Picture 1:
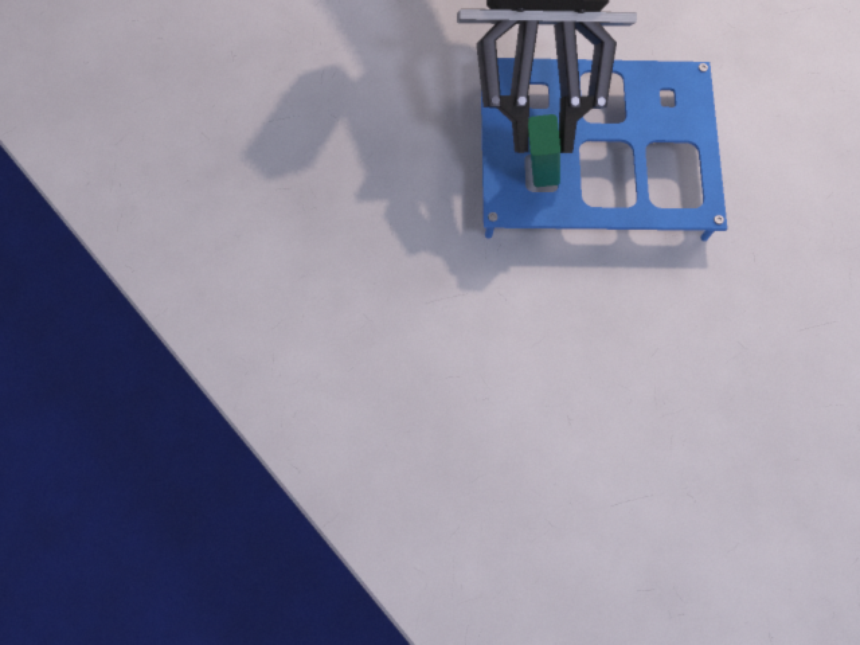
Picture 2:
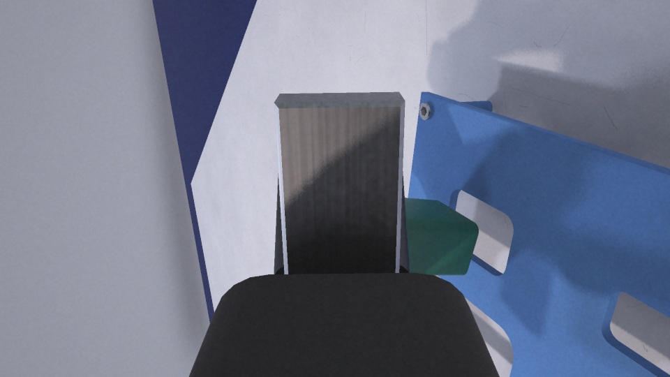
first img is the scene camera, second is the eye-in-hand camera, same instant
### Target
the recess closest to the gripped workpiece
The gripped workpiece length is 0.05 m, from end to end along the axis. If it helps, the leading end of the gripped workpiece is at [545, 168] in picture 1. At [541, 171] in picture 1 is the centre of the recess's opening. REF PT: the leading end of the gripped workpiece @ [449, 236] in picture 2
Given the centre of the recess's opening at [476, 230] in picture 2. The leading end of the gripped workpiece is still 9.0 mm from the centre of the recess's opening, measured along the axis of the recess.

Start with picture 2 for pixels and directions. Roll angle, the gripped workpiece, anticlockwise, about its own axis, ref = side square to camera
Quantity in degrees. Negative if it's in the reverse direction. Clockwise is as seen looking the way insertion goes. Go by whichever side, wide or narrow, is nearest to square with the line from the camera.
-22.2

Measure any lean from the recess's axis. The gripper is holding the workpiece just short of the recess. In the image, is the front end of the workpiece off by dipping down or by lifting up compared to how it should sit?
down

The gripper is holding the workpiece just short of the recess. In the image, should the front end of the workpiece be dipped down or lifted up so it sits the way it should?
up

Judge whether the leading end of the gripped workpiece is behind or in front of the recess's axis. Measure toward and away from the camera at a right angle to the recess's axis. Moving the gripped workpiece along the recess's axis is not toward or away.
Behind

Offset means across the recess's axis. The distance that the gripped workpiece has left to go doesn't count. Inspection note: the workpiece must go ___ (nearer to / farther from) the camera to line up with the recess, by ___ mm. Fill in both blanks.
Nearer to, 2.3 mm
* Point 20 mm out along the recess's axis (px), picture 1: [546, 156]
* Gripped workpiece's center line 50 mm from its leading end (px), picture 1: [543, 135]
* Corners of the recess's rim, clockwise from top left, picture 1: [524, 151], [556, 152], [558, 192], [525, 191]
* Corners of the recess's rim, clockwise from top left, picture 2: [452, 185], [516, 219], [502, 281], [443, 240]
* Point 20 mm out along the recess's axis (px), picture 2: [425, 241]
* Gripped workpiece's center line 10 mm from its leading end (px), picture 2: [422, 234]
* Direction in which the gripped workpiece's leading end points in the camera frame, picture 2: [0.90, 0.08, 0.42]
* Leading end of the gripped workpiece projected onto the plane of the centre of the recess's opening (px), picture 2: [471, 231]
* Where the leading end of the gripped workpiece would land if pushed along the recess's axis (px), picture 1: [543, 174]
